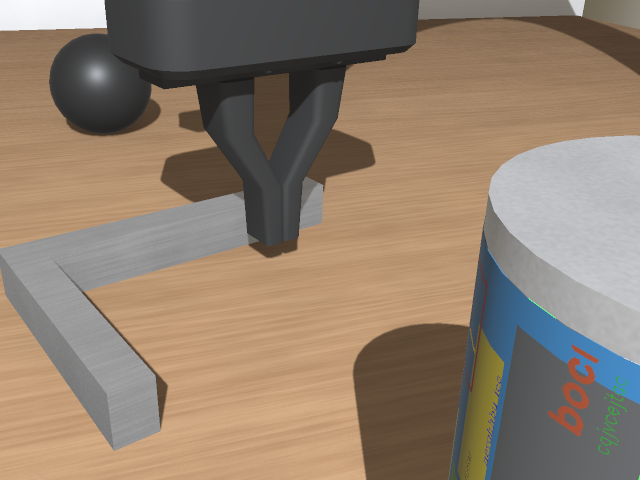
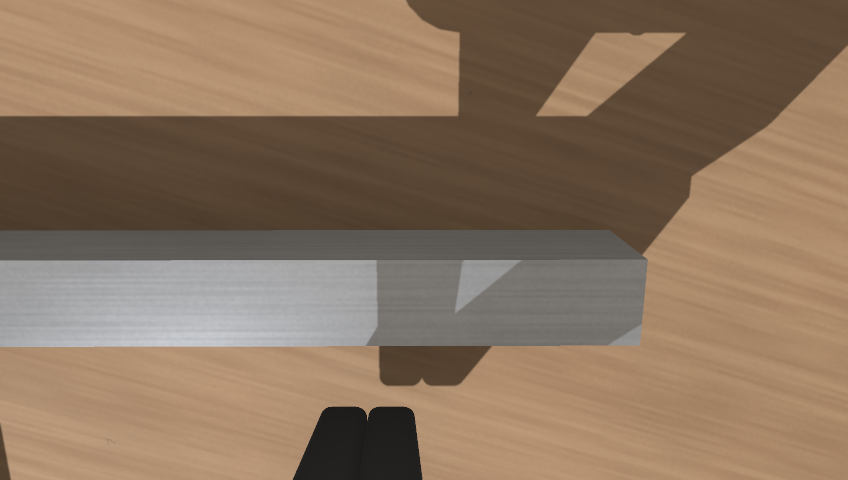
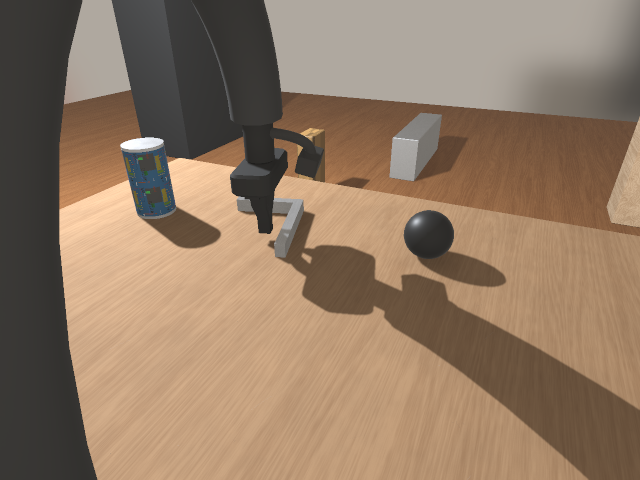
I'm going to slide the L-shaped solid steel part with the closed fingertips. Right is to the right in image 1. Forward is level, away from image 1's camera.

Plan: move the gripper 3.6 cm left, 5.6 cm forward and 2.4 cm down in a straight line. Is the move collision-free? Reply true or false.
false
